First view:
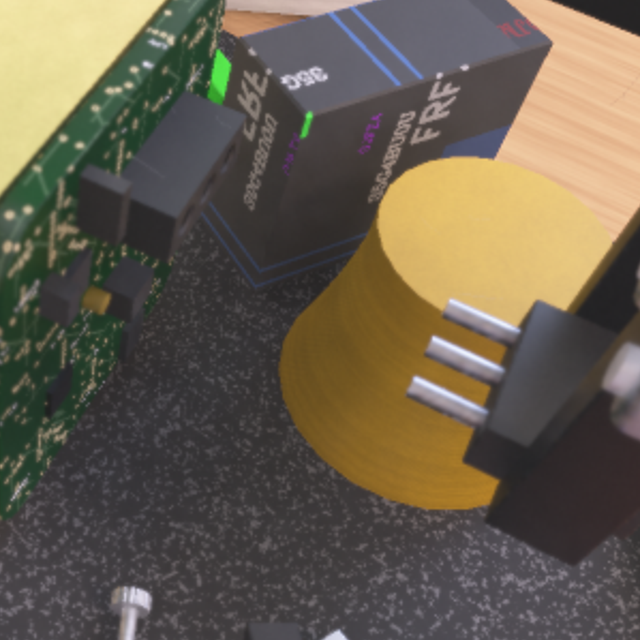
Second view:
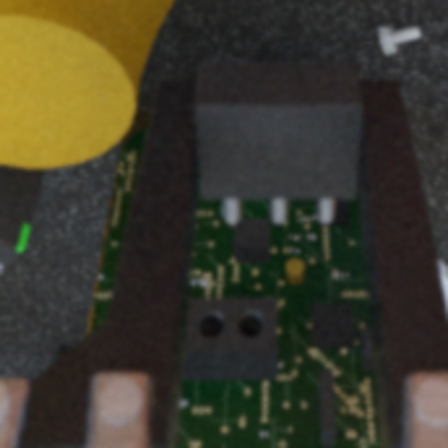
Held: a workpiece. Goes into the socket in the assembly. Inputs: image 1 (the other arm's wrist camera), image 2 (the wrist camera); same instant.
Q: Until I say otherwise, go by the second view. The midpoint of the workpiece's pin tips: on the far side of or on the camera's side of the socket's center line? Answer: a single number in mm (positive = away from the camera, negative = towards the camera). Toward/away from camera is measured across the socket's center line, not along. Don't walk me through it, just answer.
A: -3.7
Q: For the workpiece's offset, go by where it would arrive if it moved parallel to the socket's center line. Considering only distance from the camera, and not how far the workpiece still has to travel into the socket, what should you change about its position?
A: Move it farther from the camera
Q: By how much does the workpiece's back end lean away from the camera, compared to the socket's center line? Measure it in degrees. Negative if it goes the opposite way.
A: 1
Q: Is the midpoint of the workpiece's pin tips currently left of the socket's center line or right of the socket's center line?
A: Right
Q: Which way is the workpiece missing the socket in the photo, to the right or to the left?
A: It's missing it to the right.
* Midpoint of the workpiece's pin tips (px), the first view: (428,345)
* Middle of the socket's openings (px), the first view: (208,188)
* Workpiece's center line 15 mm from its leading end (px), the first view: (532,393)
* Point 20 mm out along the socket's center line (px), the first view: (325,238)
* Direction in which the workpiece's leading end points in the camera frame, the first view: [-0.86, -0.43, 0.25]
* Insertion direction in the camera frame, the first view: [-0.87, -0.42, 0.26]
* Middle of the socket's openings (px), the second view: (211,324)
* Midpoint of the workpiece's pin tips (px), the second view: (278,214)
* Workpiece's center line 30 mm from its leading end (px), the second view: (278,94)
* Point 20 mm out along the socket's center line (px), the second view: (205,267)
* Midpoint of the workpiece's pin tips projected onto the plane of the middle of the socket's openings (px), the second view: (280,336)
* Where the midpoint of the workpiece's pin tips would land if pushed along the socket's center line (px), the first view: (172,233)
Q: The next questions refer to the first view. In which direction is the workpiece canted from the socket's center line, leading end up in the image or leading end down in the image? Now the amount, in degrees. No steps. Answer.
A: Up, 1 degree
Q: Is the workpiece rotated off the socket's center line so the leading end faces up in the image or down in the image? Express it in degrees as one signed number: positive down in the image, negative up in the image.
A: -1
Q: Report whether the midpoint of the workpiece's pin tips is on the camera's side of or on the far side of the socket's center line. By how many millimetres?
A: Camera's side, 11.3 mm
